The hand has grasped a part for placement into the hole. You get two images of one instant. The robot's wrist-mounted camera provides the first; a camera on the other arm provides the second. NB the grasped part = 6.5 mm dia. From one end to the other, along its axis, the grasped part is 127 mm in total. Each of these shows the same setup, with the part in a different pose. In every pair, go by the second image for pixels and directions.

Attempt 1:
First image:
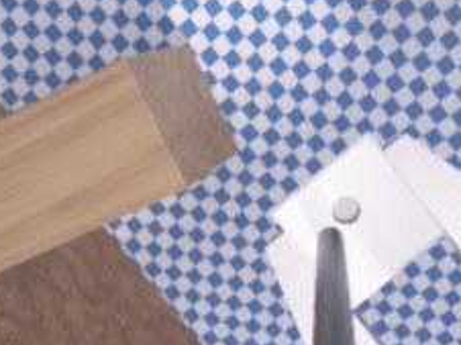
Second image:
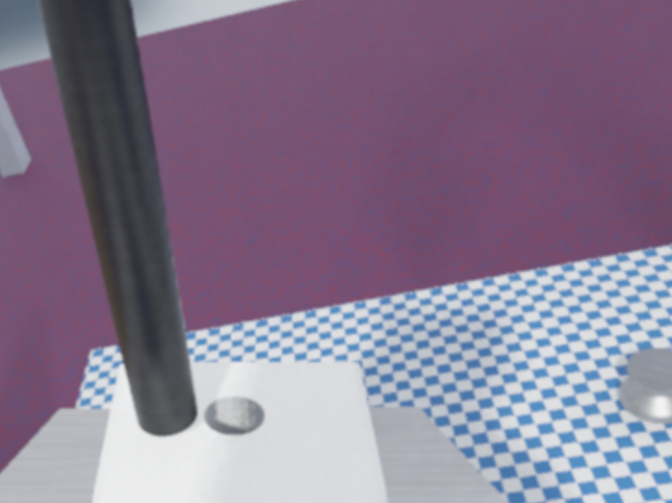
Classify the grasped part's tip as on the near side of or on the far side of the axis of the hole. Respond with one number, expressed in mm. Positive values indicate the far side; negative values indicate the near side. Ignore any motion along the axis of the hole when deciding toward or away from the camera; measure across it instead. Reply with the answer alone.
-2.5
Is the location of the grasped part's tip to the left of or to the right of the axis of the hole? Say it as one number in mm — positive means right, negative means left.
-7.1
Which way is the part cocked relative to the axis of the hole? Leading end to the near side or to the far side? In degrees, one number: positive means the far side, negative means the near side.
6

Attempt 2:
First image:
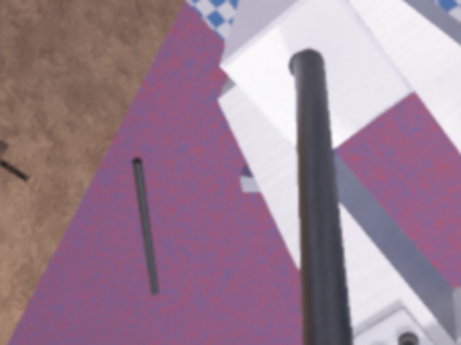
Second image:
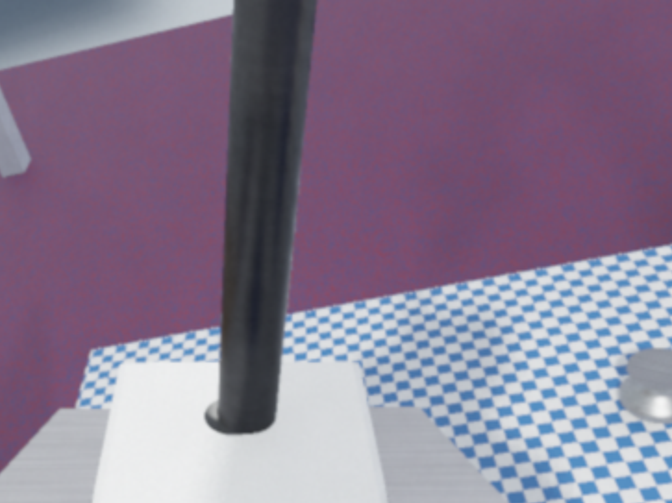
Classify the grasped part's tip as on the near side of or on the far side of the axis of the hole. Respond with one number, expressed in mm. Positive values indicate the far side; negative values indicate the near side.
-0.1
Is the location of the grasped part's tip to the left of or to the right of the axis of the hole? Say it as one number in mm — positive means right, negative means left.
1.4
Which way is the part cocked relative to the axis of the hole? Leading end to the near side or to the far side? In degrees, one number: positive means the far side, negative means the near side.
2

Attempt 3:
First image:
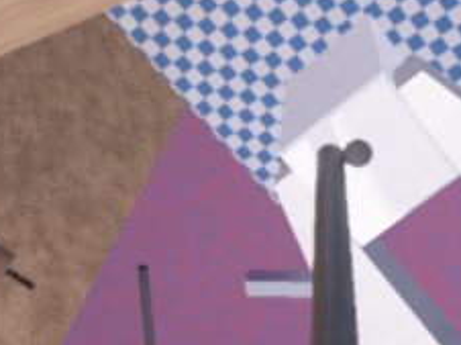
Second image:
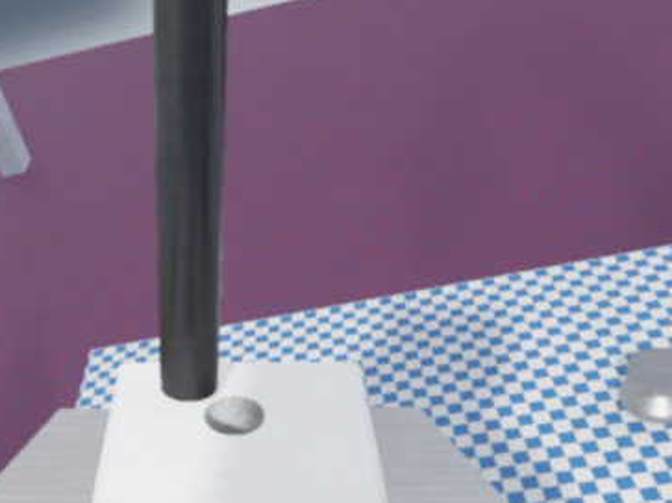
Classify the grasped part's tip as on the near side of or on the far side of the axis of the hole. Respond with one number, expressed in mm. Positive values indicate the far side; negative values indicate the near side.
3.7
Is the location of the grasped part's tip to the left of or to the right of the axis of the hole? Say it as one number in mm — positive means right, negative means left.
-4.9
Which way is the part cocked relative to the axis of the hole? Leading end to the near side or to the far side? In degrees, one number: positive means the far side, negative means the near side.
-3

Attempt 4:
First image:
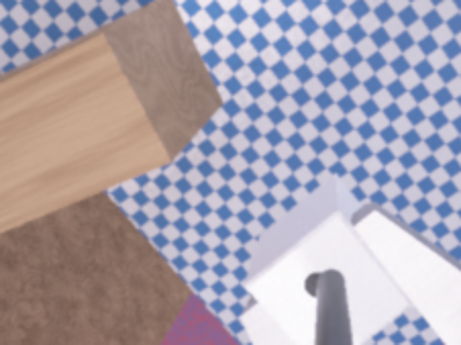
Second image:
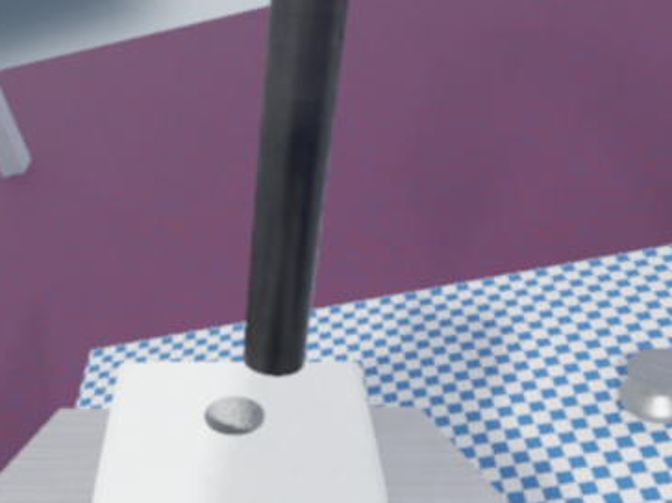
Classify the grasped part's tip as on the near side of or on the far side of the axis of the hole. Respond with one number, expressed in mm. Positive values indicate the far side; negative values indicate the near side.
0.1
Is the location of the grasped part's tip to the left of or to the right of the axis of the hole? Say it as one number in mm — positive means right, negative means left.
4.1
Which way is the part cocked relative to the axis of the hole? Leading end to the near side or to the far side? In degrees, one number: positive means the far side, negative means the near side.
-5
